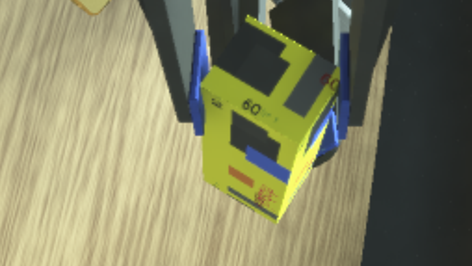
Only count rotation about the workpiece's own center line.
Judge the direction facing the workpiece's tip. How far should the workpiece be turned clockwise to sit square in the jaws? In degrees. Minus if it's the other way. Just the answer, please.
29
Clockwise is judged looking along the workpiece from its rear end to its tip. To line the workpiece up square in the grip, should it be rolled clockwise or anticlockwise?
Anticlockwise
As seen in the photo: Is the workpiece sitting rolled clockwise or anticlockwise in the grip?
Clockwise
